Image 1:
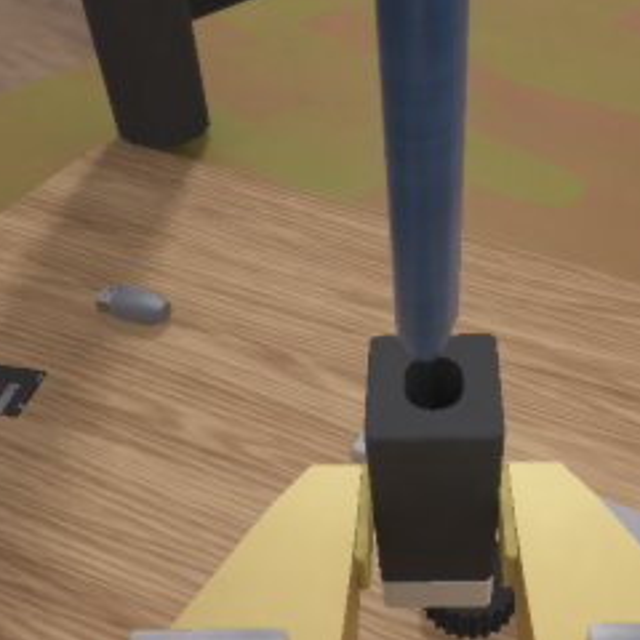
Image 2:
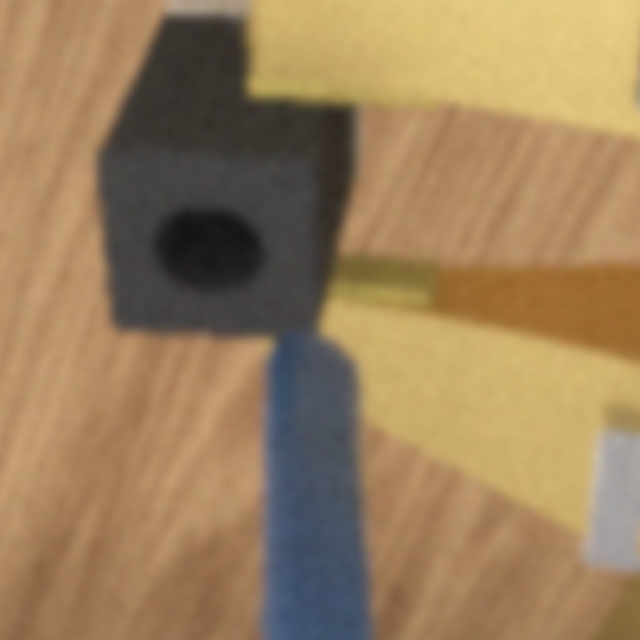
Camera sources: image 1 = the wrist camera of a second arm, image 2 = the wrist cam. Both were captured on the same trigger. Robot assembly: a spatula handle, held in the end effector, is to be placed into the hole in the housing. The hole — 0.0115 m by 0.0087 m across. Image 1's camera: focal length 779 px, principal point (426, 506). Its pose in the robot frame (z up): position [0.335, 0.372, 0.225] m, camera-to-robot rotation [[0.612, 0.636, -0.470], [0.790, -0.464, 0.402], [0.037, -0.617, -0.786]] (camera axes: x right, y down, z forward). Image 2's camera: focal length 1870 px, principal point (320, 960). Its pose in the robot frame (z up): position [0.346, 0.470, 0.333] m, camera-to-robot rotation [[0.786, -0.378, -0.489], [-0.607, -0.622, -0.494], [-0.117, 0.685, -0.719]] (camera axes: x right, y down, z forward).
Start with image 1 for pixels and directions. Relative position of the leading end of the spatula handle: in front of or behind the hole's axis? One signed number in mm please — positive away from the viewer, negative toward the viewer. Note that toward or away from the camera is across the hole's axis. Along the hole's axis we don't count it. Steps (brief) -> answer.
Image 1: leading end at (428, 344), hole at (433, 382)
Image 2: leading end at (311, 350), hole at (209, 250)
Let g be the gap along the axis, d the offset away from image 1's camera, and s the offset to the right in image 1
s ≈ -0.7 mm
In image 1 it looks 4.5 mm out along the axis: 0.74 g + 0.68 d = 4.5
In image 2 it looks 12.2 mm across the axis (right is positive): -0.93 d - 0.36 s = 12.2
Solving: g = 17.9 mm, d = -12.8 mm
Answer: -12.8
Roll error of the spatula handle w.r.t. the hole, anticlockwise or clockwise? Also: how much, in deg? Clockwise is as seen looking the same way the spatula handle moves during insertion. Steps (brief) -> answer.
Across its leading end, its midline runs from (412, 340) to (443, 347)
Matched to the hole, that would run from (412, 344) to (444, 343)
So it's rolled about 19° clockwise
Answer: 19° clockwise
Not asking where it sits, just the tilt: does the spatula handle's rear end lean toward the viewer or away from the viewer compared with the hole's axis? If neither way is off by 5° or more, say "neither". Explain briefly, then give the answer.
If it were straight, the spatula handle would be seen about 50° from end-on
It's seen about 42° from end-on
Its rear end leans 50 - 42 = 8° toward the viewer, so its leading end points away from the viewer
Answer: toward
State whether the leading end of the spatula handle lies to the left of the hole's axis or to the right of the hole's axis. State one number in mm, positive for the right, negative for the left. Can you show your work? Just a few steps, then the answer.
Leading end at (428, 344), hole at (433, 382)
Gap along the axis ≈ 17.8 mm
Pushed straight in, it lands at (430, 447)
Its miss has a component of 4.6 px to the left
Scale that way ≈ 7.1 px/mm
Offset = 4.6 / 7.1 = 0.6 mm
Answer: -0.6
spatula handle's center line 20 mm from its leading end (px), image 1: (426, 200)
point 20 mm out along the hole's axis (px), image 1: (431, 263)
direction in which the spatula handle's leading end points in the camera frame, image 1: [0.01, 0.51, 0.86]
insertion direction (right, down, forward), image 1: [0.02, 0.62, 0.78]
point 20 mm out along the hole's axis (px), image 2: (174, 348)
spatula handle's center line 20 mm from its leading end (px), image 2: (314, 463)
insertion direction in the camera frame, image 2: [0.12, -0.72, 0.68]
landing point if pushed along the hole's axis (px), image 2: (333, 262)
